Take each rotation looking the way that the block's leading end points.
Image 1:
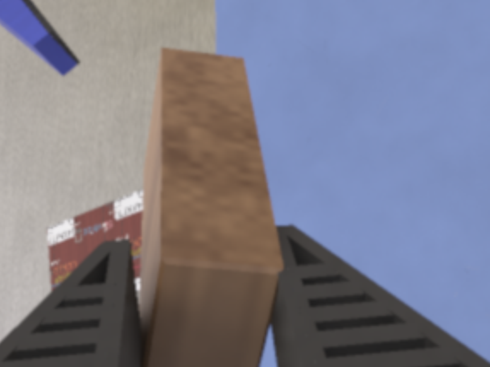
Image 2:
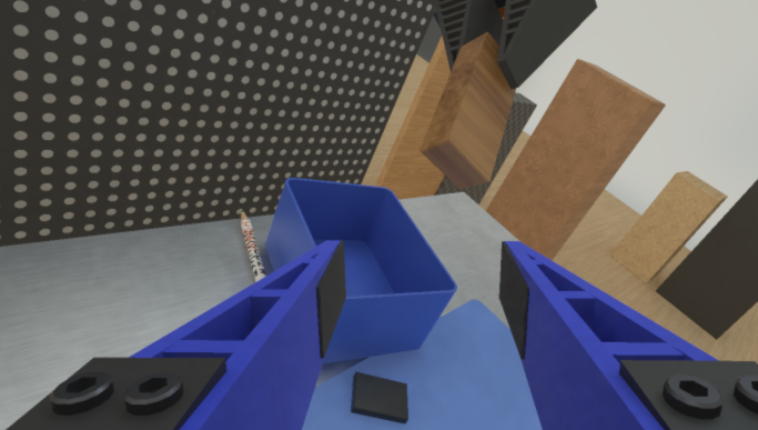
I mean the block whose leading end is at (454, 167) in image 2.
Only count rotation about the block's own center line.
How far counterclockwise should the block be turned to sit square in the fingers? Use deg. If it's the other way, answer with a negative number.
12.4
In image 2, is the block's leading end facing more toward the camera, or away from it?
toward
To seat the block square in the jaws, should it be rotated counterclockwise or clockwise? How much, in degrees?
12.4° counterclockwise
